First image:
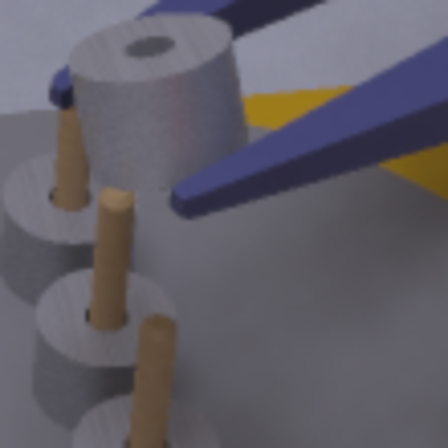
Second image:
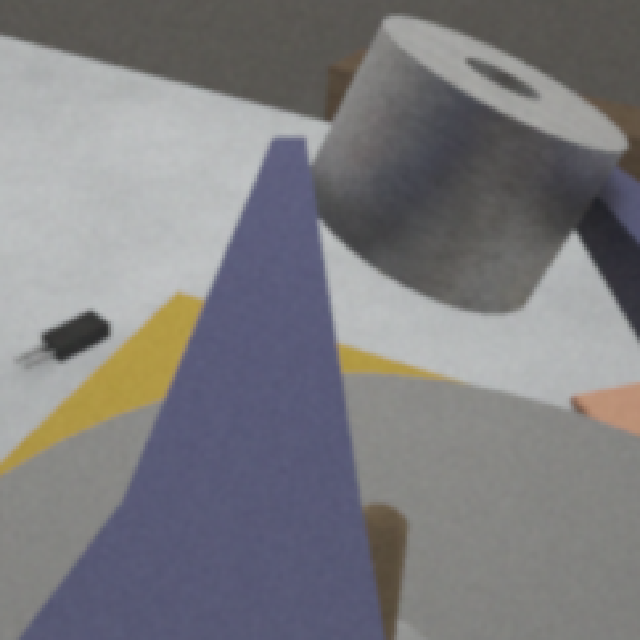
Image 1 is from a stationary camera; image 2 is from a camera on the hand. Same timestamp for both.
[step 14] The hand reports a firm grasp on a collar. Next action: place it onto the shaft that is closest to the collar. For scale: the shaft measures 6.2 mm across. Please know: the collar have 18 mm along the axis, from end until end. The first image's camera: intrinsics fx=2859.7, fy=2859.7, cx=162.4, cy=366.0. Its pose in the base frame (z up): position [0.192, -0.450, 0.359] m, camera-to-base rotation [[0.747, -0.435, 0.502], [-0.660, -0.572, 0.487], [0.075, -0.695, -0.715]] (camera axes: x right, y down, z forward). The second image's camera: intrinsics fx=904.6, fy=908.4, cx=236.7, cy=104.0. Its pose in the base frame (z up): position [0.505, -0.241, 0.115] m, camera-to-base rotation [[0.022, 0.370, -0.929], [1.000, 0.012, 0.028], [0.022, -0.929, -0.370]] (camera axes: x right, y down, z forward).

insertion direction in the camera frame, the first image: [-0.08, 0.70, 0.71]
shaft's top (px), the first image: [159, 322]
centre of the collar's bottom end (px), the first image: [169, 155]

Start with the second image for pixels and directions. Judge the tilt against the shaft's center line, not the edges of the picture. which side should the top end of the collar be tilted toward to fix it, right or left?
left
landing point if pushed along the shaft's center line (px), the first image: [152, 323]
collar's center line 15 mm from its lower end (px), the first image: [152, 66]
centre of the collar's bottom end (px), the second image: [414, 233]
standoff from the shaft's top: 36 mm
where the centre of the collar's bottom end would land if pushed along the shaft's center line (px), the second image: [385, 507]
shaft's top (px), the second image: [382, 515]
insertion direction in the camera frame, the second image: [-0.02, 0.93, 0.37]

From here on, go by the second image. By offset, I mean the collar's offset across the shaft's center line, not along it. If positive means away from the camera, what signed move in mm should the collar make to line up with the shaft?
-1 mm

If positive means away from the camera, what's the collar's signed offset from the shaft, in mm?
+1 mm
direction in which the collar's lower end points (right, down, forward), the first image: [0.17, 0.86, 0.48]
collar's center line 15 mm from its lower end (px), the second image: [487, 106]
